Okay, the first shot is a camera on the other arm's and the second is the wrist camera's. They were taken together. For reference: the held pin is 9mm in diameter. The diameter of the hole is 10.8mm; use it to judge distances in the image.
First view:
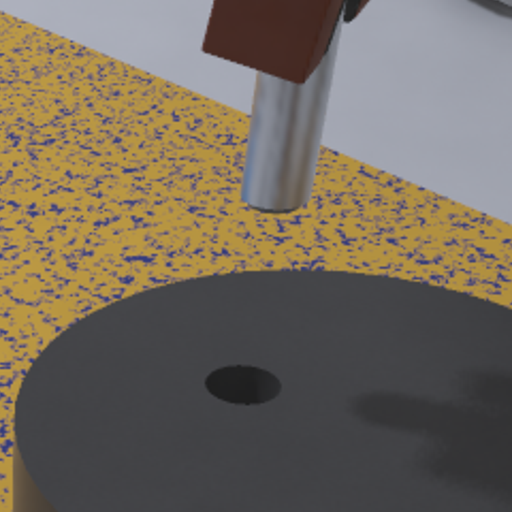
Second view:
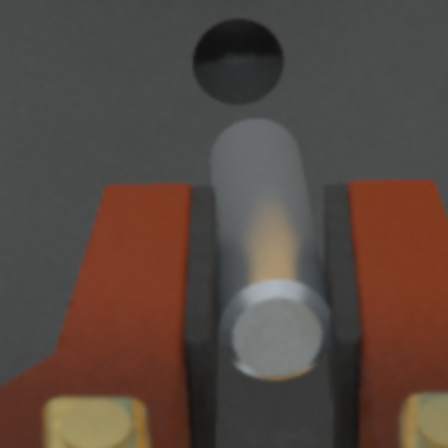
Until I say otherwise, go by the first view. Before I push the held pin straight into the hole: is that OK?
Yes. It's lined up and straight, so guide it straight in.
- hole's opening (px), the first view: (243, 384)
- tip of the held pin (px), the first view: (274, 202)
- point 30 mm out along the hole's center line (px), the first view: (275, 181)
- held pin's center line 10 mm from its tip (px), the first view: (286, 124)
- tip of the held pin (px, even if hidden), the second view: (254, 156)
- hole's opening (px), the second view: (238, 62)
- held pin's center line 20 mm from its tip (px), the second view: (266, 249)
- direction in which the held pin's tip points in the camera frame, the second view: [-0.03, -0.33, 0.94]
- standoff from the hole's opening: 27.0 mm
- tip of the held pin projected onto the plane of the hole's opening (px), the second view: (243, 62)
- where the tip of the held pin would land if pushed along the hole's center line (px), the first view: (245, 382)
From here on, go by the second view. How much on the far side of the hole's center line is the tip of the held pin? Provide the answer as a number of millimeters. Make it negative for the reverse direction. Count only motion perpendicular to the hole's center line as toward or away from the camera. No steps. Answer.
0.2
